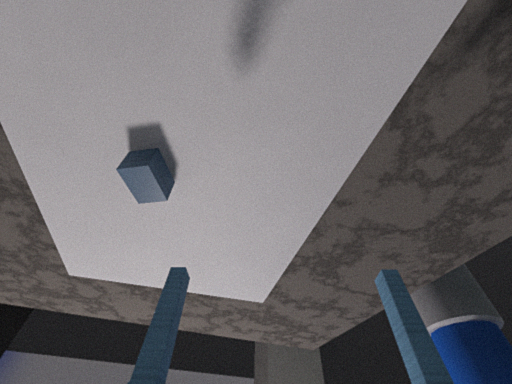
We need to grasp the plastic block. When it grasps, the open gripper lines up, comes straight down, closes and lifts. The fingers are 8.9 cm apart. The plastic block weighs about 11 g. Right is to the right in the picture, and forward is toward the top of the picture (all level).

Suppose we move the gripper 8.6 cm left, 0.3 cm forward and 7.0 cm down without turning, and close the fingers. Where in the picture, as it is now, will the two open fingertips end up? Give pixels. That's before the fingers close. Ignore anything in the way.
(85, 175) and (215, 175)

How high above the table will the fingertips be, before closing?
0.9 cm

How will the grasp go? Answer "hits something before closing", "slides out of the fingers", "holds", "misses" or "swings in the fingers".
holds
